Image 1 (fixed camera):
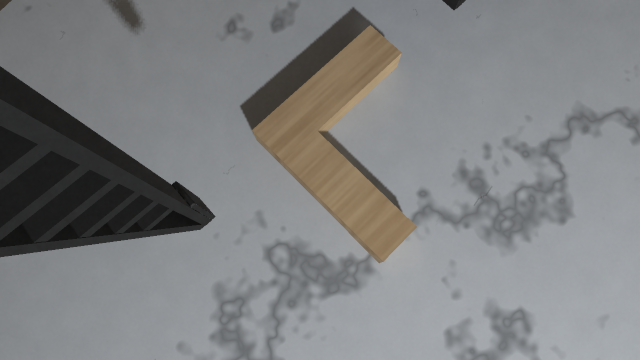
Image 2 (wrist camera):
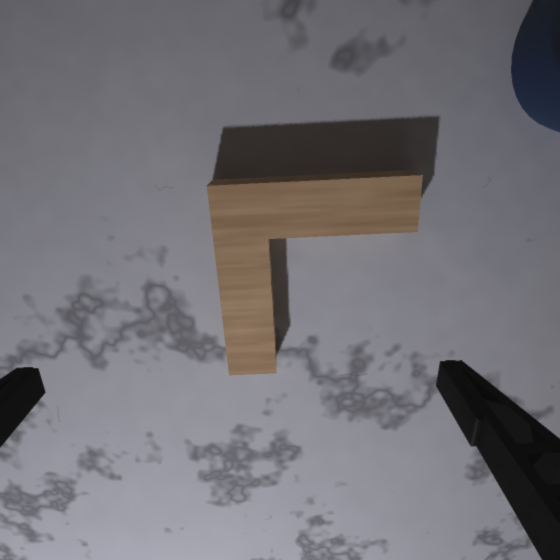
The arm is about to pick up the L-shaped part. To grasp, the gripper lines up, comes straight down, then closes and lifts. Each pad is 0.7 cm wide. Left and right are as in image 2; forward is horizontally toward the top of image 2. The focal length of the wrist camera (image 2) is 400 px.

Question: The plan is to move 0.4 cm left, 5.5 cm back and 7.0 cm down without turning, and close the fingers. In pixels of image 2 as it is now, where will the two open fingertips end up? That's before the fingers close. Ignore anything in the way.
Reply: (146, 383) and (354, 380)

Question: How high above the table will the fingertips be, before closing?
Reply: 0.7 cm

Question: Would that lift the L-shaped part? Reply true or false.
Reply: false

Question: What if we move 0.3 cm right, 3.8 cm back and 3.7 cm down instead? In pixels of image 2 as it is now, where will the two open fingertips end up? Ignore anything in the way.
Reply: (131, 403) and (392, 398)

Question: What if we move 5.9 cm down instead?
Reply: (127, 282) and (379, 278)
